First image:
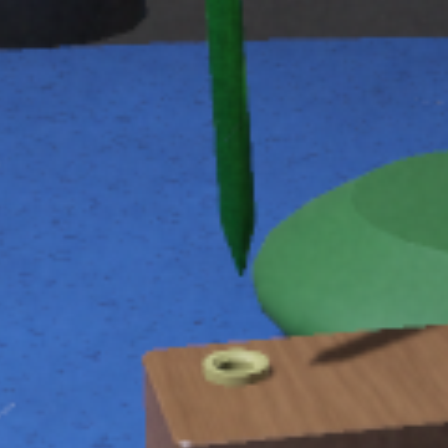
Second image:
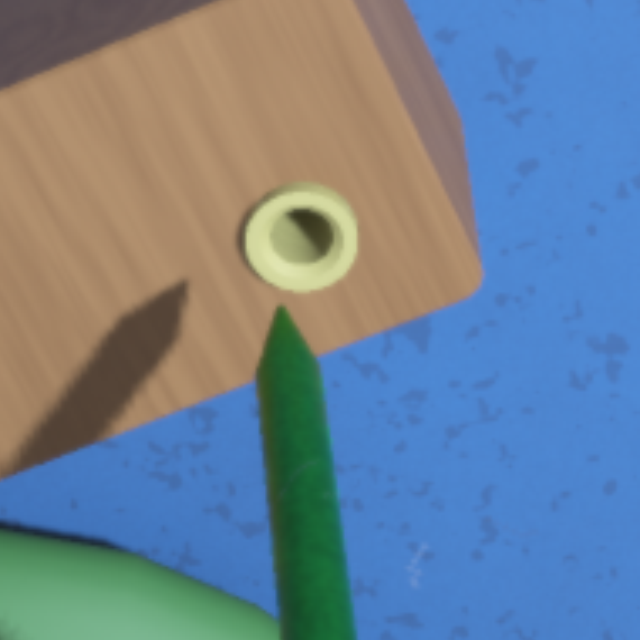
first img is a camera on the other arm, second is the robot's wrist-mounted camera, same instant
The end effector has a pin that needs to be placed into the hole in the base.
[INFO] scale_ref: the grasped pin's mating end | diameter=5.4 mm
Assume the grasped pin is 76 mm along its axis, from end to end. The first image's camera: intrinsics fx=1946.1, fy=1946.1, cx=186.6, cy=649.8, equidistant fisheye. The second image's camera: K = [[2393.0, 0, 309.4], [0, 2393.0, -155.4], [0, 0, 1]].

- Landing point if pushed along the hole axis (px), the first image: (243, 369)

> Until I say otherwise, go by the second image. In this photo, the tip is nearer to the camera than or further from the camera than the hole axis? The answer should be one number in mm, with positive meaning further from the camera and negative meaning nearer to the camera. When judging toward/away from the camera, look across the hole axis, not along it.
-3

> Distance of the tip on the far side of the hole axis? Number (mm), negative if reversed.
-3
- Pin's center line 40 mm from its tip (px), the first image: (224, 11)
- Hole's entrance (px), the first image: (236, 362)
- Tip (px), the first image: (241, 274)
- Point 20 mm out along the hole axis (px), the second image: (301, 364)
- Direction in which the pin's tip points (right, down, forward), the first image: [0.07, 0.93, 0.37]
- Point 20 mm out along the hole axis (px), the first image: (233, 242)
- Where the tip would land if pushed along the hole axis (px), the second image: (282, 215)

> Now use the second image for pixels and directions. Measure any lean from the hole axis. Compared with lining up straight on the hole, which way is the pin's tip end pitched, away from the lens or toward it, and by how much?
Toward the lens, 9°

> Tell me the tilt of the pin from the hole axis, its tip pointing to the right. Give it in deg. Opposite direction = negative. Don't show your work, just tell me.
-5

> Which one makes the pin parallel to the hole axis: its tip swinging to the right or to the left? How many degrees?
Right, 5°
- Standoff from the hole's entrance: 16 mm
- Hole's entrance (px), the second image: (301, 242)
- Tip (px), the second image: (280, 308)
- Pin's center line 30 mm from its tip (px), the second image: (312, 581)

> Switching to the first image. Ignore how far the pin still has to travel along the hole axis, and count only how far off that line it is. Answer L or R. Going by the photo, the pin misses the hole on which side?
R

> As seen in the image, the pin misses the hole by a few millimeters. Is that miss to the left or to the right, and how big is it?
To the right, 1 mm
